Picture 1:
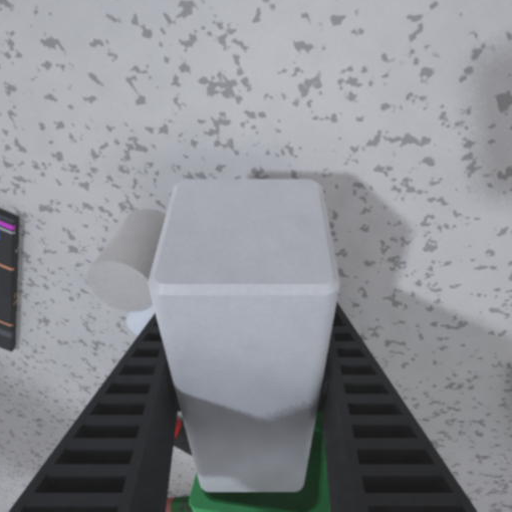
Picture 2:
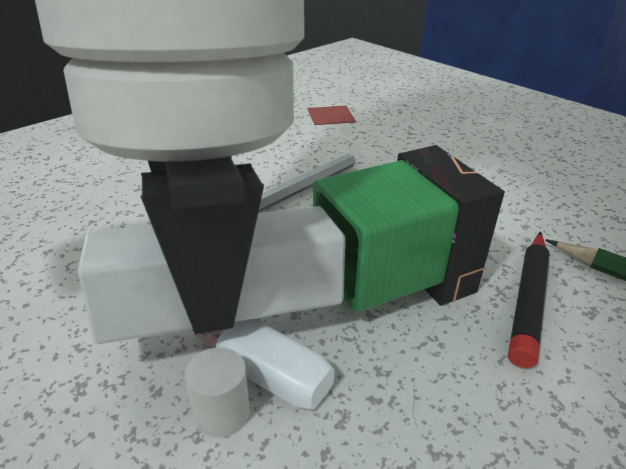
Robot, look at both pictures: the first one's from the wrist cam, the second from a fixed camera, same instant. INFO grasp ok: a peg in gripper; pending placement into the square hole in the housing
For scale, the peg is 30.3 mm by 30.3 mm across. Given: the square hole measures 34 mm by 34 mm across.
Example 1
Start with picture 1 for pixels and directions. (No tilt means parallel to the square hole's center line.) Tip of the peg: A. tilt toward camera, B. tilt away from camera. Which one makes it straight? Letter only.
A
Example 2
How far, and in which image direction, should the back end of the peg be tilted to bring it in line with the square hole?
6.9° to the left
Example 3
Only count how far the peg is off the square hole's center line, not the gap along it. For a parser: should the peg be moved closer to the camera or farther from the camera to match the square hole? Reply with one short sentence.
It should be moved closer to the camera.
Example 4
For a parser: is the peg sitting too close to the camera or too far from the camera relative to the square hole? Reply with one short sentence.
It is too far from the camera.
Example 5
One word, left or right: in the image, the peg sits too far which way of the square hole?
left
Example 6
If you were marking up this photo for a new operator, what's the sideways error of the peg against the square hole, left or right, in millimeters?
Left, 3.8 mm
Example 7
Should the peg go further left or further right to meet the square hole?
right
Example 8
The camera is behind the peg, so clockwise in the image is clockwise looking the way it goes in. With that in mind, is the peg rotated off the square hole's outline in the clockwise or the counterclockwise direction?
It's rotated off in the counterclockwise direction.
